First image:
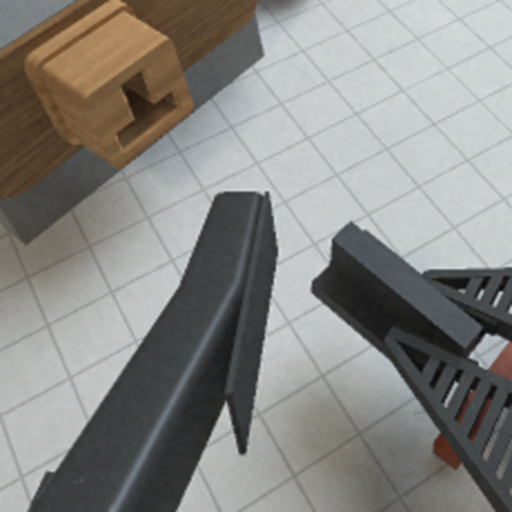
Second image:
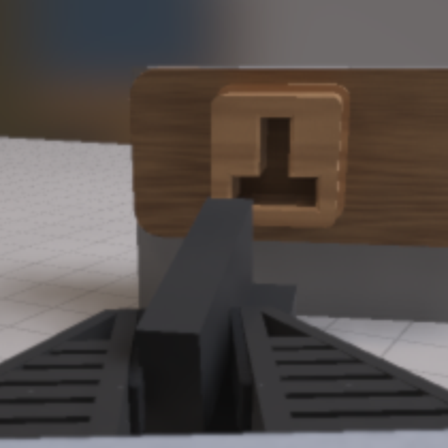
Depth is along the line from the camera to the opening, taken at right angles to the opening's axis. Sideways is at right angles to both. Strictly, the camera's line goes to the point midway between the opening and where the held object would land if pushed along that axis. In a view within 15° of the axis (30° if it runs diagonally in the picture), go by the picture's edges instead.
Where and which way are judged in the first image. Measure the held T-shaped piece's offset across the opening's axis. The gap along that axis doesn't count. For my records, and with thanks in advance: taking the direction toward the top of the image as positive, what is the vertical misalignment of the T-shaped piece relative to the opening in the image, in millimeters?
-2.4 mm
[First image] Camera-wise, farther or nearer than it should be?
Farther
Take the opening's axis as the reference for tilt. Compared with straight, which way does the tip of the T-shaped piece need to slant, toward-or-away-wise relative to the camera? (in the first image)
Away from the camera
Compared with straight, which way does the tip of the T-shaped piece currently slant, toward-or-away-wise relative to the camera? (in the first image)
Toward the camera
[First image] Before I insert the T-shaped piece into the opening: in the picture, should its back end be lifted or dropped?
Lifted
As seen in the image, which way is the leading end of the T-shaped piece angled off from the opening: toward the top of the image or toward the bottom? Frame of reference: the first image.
top
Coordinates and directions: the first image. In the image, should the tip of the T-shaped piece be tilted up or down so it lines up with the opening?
down
